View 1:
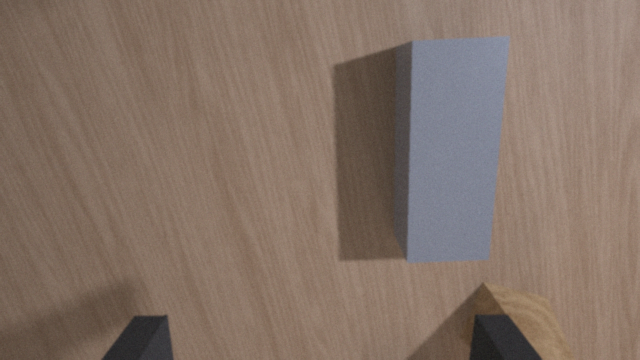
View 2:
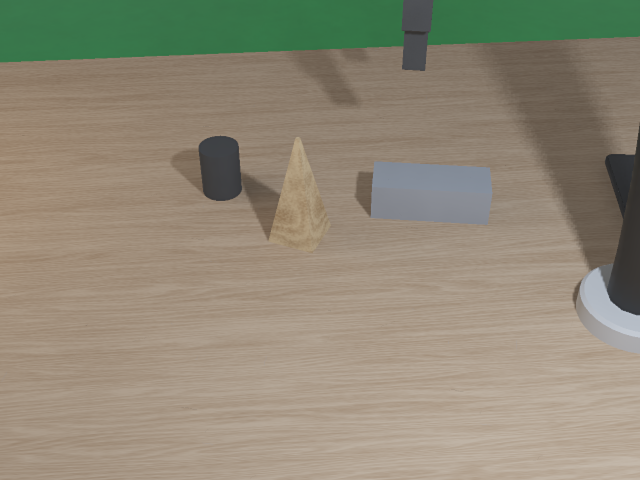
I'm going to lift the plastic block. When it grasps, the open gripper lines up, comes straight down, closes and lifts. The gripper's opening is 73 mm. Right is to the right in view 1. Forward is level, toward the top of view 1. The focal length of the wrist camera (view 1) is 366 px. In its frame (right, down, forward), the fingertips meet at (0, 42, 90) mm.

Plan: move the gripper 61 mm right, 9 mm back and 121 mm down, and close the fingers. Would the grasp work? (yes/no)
yes

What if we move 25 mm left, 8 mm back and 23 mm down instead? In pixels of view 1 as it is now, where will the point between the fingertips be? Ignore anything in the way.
(240, 318)

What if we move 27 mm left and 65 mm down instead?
(255, 236)
